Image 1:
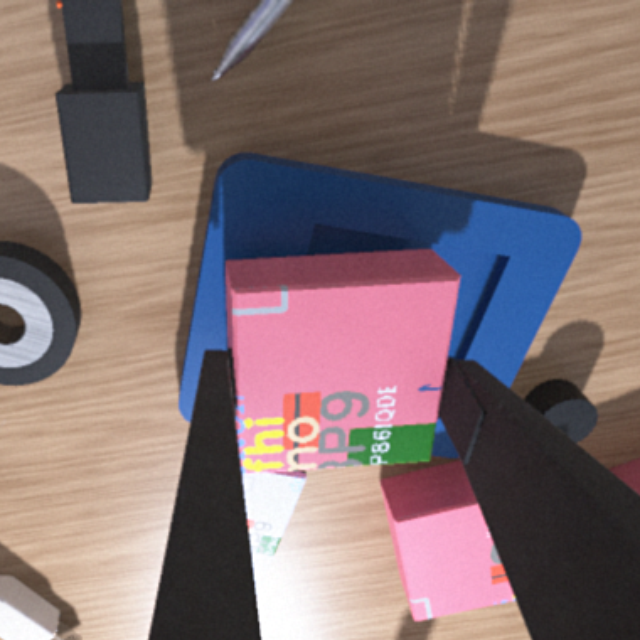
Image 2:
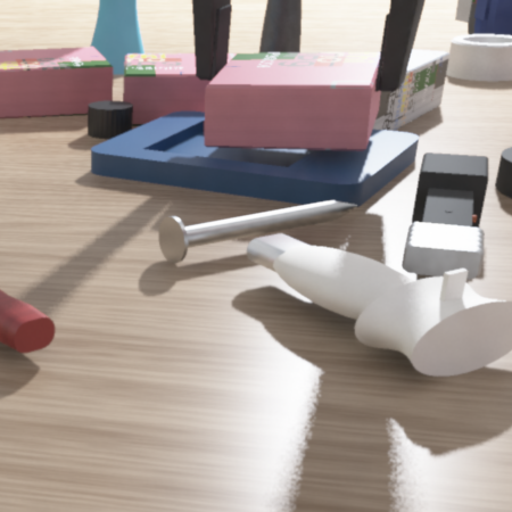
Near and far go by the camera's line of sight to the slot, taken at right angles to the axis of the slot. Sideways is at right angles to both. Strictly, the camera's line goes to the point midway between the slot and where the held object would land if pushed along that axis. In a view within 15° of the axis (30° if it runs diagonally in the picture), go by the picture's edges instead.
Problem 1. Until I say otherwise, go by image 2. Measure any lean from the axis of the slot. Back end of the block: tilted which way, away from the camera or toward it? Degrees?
Toward the camera, 2°
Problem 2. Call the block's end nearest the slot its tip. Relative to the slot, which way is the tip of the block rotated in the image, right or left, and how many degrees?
Right, 3 degrees
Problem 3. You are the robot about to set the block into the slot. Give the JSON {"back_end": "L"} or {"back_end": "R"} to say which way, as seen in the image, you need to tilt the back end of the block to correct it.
{"back_end": "R"}
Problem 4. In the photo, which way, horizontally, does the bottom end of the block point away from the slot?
Right
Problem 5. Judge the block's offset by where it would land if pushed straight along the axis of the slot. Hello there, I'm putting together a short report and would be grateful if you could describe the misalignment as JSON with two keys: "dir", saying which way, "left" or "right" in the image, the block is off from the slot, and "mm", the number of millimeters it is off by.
{"dir": "right", "mm": 16.4}
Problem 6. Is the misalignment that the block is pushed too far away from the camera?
No
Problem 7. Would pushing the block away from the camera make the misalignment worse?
No
